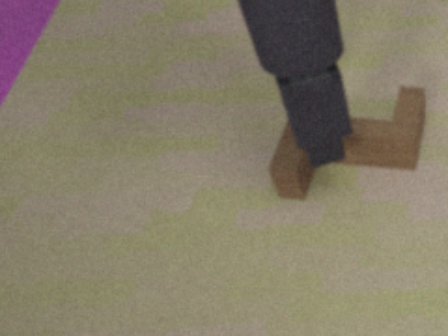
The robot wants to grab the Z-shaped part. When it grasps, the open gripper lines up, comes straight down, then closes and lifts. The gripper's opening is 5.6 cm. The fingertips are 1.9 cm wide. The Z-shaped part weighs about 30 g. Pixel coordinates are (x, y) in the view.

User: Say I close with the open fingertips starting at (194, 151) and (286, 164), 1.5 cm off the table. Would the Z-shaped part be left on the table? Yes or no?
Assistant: Yes
